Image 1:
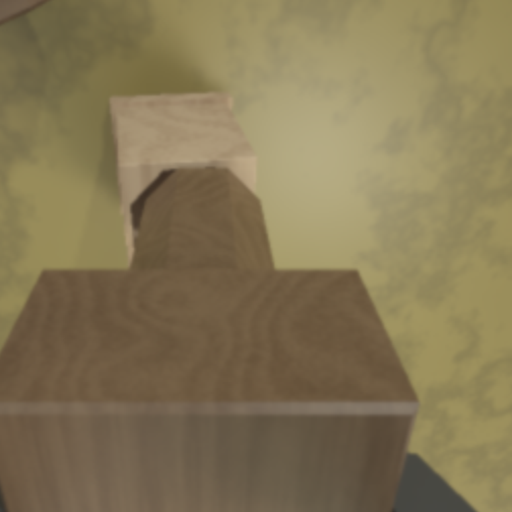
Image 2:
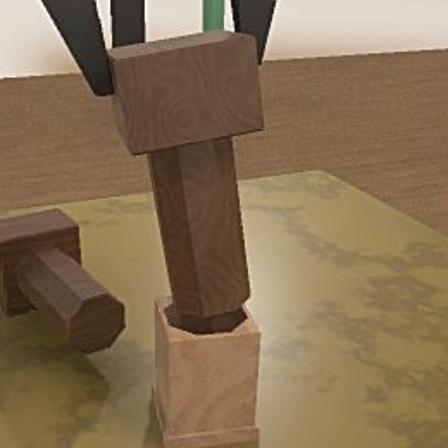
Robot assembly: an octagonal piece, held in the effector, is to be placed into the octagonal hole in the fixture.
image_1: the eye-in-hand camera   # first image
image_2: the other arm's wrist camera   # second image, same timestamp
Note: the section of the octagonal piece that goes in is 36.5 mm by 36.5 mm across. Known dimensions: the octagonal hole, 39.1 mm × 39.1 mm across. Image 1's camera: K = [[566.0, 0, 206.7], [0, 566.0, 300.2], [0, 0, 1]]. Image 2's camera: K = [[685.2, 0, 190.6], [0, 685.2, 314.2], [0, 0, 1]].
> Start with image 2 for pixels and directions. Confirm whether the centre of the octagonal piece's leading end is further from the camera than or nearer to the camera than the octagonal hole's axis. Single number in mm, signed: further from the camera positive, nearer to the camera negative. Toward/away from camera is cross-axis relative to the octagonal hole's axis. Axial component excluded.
4.0
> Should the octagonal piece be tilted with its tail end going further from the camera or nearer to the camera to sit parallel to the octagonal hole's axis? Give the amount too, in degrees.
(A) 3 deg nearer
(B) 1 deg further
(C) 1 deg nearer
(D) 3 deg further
A
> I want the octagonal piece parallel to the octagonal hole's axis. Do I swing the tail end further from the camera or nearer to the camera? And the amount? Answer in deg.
3 deg nearer
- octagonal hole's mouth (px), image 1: [190, 222]
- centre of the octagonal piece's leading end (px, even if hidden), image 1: [203, 220]
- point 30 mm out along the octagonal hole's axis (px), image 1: [202, 271]
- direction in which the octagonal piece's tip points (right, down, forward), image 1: [0.00, -0.53, 0.85]
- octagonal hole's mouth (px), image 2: [205, 313]
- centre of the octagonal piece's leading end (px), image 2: [211, 300]
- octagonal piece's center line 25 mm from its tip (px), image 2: [204, 253]
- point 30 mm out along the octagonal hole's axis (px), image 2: [206, 257]
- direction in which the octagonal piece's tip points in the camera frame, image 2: [0.15, 0.88, 0.44]
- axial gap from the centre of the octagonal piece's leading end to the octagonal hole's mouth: 5.0 mm
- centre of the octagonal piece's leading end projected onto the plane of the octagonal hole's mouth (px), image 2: [211, 309]
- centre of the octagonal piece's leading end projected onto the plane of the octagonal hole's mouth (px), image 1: [201, 213]
